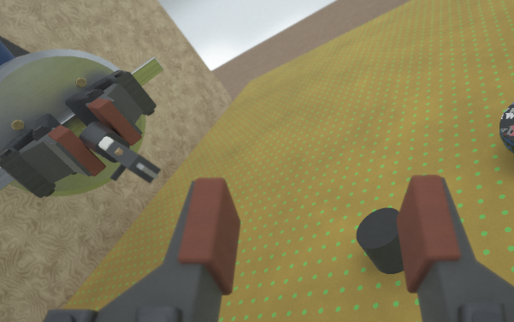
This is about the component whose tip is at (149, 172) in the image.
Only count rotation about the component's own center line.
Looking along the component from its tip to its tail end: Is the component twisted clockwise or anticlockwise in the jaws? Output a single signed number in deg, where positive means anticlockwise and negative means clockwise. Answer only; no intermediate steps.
12
